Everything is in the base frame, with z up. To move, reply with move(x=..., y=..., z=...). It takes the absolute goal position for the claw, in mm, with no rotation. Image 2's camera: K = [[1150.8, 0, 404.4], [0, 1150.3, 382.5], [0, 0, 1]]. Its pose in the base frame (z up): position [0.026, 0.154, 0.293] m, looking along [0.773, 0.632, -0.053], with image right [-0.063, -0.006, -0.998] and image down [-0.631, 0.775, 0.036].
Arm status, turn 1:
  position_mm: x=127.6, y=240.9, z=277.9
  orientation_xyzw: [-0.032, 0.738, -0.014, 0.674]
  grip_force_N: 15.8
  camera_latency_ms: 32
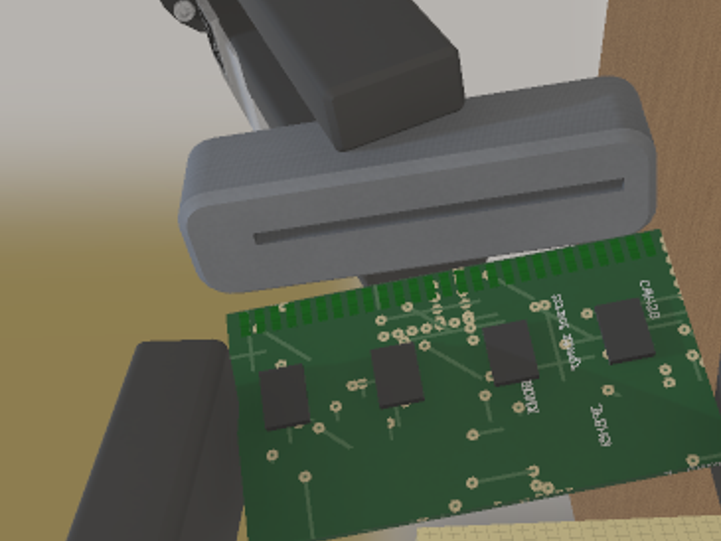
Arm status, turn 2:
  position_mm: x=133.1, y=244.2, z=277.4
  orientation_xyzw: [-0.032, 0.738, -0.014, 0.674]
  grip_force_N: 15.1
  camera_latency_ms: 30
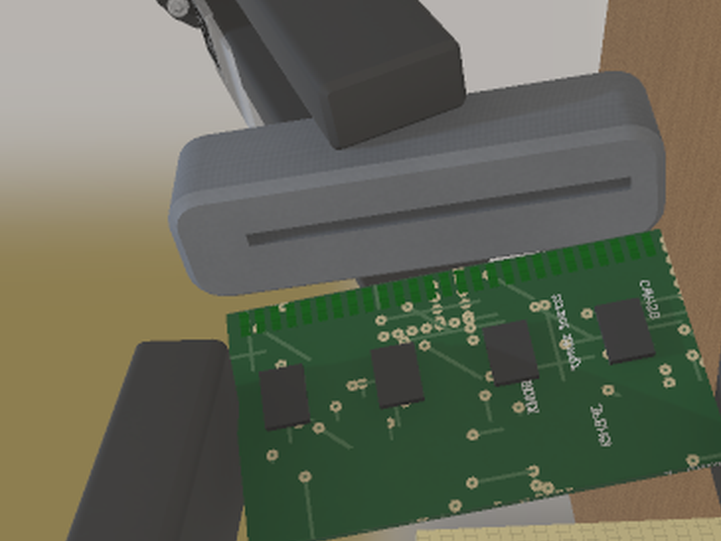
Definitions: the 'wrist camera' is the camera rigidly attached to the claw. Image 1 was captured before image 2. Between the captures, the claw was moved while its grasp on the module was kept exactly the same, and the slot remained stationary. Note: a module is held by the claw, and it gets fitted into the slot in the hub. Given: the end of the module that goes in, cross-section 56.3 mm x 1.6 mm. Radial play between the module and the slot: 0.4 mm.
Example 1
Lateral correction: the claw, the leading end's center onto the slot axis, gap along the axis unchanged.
move(x=134.0, y=252.0, z=276.6)

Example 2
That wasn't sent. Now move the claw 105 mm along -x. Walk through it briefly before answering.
Now at x=133.1, y=244.2, z=277.4
Move by x=-105.0, y=0.0, z=0.0
x: 133.1 - 105.0 = 28.1
y: 244.2 + 0.0 = 244.2
z: 277.4 + 0.0 = 277.4
Answer: move(x=28.1, y=244.2, z=277.4)

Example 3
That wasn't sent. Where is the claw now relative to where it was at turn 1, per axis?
x=5.5, y=3.3, z=-0.5

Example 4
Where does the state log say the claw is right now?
x=133.1, y=244.2, z=277.4
